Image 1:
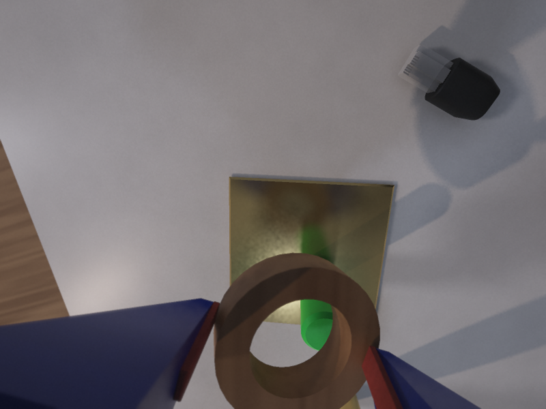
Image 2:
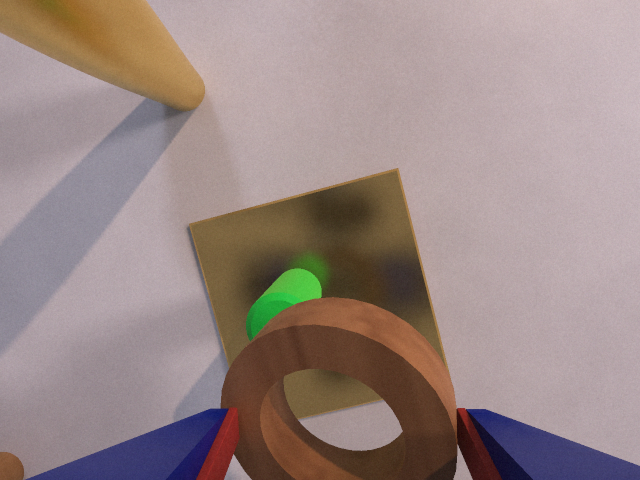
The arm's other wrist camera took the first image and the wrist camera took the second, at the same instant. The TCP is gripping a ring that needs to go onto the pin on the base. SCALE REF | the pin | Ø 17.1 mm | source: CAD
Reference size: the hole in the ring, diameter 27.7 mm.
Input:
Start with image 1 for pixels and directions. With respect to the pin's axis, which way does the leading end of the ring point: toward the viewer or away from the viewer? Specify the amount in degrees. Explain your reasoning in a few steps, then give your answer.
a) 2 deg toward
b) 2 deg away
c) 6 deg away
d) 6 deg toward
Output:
Leading end at [289, 324]
10 mm back along its center line: [299, 345]
If it were straight, that would be at [288, 349]
The difference has a component of 3.1 px toward the viewer
At about 3.13 px/mm, that's 3.1 / 3.13 = 1.0 mm
Its tail end leans asin(1.0 / 10) = 6° that way, so its leading end points away from the viewer
=> c
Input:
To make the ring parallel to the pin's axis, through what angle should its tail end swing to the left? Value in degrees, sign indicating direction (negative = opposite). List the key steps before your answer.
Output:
Leading end at [289, 324]
10 mm back along its center line: [299, 345]
If it were straight, that would be at [288, 349]
The difference has a component of 11.4 px to the right
At about 3.76 px/mm, that's 11.4 / 3.76 = 3.0 mm
Its tail end leans asin(3.0 / 10) = 17° that way, so its leading end points to the left
=> 17
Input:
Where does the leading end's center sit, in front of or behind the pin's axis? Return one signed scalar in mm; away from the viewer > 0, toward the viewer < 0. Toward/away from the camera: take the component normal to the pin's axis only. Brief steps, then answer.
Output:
Image 1: leading end at [289, 324], pin at [324, 335]
Image 2: leading end at [344, 395], pin at [278, 328]
Let g be the gap along the axis, d the offset away from image 1's camera, and s the offset to the right in image 1
s ≈ -11.2 mm
In image 1 it looks -3.6 mm out along the axis: 0.64 g + 0.76 d + 0.06 s = -3.6
In image 2 it looks 5.8 mm out along the axis: 0.31 g - 0.62 d + 0.72 s = 5.8
Solving: g = 13.8 mm, d = -15.5 mm
=> -15.5
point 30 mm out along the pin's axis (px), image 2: [252, 377]
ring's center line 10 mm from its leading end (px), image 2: [332, 427]
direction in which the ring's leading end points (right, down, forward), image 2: [0.29, -0.27, 0.92]
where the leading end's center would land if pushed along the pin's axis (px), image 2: [343, 370]
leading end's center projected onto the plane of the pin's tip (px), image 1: [290, 298]
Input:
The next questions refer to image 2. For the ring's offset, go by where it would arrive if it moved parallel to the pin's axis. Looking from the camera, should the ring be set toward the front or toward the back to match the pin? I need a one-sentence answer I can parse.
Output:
It should be set toward the front.
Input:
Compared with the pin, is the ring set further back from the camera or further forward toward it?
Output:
Further back
